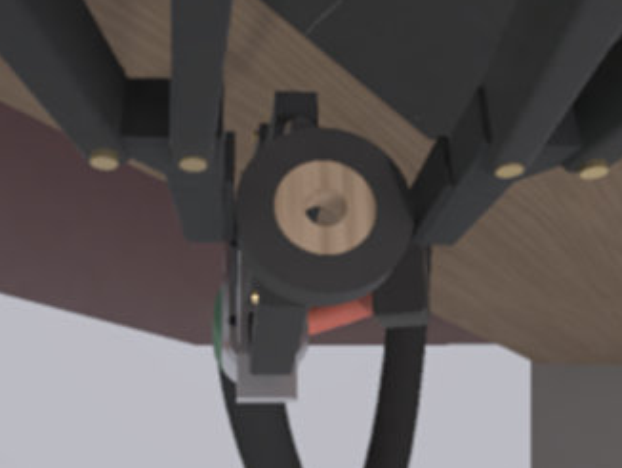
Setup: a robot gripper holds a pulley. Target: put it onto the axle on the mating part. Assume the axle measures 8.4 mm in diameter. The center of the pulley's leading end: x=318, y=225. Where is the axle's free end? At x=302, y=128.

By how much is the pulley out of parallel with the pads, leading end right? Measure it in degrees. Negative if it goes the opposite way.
-1
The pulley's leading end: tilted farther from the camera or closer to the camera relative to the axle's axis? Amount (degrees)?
farther, 2°
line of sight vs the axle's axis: 32°
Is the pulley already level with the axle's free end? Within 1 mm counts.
yes
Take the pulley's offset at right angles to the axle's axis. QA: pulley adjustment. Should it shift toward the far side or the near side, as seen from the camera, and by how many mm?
Far side, 25 mm
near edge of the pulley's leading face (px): x=297, y=303
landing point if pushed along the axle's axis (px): x=318, y=226
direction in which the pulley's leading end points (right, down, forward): [-0.06, 0.36, 0.93]
